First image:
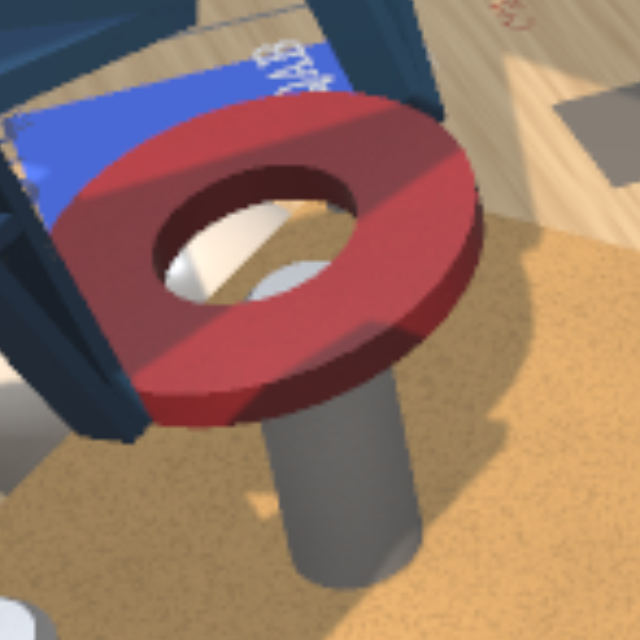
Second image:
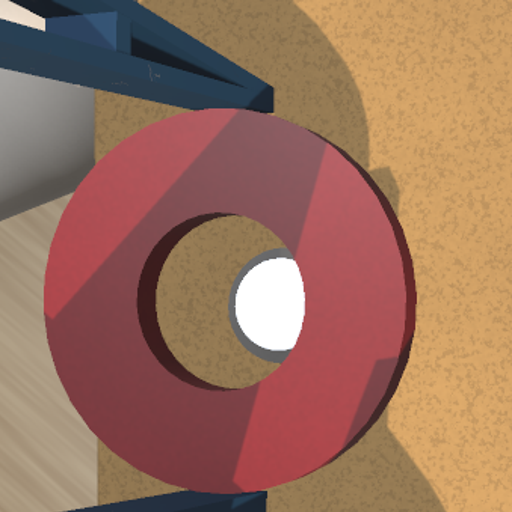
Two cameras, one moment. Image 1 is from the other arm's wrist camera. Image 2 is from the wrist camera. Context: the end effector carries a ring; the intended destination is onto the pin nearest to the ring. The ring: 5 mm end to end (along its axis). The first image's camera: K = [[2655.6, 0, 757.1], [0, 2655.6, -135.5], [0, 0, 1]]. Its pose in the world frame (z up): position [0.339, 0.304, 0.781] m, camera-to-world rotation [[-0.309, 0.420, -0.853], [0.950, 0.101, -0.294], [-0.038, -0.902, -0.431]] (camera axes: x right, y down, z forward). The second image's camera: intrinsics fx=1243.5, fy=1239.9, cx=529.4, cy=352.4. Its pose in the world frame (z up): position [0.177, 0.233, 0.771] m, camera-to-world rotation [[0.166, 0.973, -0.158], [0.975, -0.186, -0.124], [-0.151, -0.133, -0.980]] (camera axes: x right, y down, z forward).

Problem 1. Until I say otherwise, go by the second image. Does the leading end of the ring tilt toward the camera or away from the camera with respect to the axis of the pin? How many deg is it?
toward, 1°
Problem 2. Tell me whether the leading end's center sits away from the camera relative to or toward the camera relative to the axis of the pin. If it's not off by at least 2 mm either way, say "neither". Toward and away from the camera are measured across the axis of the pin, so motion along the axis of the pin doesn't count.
away
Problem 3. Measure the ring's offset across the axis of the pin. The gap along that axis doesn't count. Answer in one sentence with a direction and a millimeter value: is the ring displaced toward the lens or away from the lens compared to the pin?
It is displaced 4.6 mm away from the lens.
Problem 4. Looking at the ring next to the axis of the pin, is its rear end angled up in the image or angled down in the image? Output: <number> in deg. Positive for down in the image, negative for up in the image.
5
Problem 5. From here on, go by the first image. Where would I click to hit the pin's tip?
[305, 295]
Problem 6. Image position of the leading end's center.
[266, 267]
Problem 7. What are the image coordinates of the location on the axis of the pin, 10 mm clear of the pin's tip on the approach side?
[289, 216]
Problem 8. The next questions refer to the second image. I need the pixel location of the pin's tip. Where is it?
[279, 304]
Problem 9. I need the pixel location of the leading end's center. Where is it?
[236, 302]
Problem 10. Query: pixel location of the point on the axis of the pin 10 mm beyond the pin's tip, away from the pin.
[248, 296]
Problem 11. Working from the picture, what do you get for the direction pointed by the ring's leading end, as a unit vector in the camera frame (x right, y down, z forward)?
[0.18, -0.03, 0.98]
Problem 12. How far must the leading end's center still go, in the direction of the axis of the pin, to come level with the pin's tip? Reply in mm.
2.0 mm
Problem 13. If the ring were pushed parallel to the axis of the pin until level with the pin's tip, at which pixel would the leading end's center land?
[242, 303]
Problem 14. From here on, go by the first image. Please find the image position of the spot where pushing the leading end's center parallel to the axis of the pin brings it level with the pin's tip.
[269, 283]
